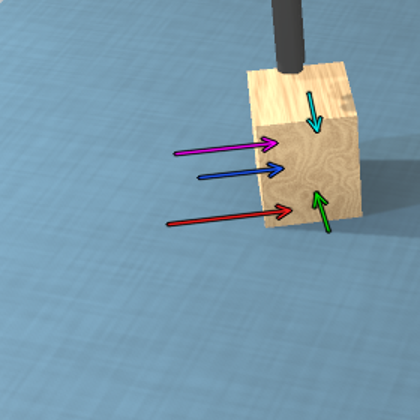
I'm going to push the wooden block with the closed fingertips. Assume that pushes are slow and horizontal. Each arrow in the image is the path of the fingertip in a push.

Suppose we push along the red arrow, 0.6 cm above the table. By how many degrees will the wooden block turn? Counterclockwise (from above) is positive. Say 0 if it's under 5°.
22

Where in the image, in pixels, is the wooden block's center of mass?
[304, 144]

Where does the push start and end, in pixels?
From [168, 224] to [289, 210]
